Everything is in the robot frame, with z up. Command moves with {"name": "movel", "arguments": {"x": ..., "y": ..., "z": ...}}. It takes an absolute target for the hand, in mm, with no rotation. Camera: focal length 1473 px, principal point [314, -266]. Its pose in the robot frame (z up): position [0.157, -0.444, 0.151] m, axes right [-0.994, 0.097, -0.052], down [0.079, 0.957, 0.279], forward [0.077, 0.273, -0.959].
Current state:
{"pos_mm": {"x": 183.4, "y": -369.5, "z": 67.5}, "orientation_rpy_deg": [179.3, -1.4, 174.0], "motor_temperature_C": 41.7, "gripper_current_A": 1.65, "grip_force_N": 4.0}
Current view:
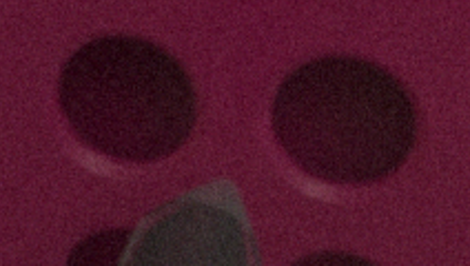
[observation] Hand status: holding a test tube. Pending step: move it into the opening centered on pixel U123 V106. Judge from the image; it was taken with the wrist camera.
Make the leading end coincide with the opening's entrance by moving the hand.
{"name": "movel", "arguments": {"x": 193.5, "y": -374.3, "z": 59.5}}
